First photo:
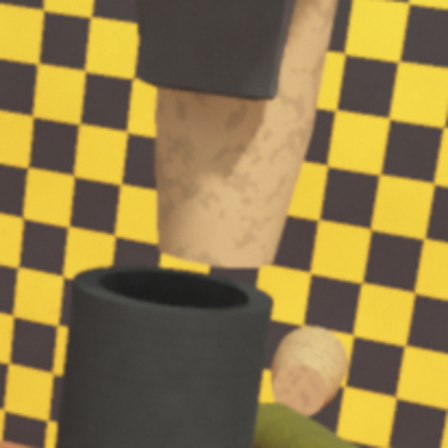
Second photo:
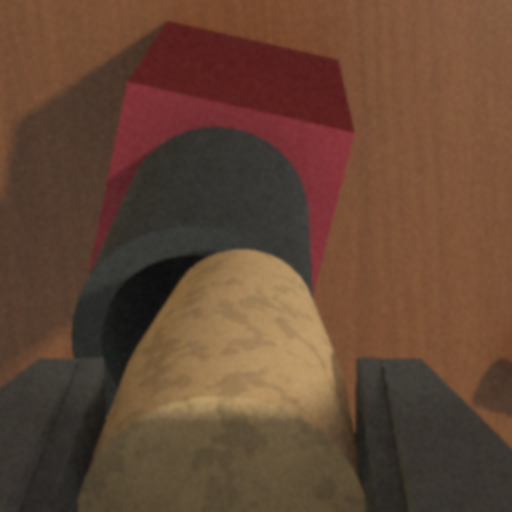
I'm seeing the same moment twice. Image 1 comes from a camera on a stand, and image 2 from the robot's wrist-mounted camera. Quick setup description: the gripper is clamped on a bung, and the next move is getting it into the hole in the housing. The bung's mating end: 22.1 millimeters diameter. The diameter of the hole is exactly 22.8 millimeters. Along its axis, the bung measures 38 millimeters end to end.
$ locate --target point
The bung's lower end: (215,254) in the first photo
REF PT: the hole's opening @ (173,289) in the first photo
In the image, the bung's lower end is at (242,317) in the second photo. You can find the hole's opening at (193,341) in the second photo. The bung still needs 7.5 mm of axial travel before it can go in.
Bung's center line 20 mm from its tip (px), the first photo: (234,112)
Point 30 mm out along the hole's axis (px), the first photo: (200,83)
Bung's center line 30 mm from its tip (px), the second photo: (227,471)
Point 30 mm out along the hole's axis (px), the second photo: (165,489)
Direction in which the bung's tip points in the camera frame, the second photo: [0.00, -0.23, 0.97]
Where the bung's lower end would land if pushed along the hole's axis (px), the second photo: (244,289)
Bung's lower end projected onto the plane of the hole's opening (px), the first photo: (208,305)
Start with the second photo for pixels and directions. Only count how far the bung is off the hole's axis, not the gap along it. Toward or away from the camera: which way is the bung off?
Toward the camera
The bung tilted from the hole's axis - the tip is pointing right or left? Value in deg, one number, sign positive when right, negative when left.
0.0
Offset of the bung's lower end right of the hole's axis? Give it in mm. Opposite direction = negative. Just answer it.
5
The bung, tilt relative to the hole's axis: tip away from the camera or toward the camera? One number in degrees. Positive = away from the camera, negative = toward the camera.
0.0
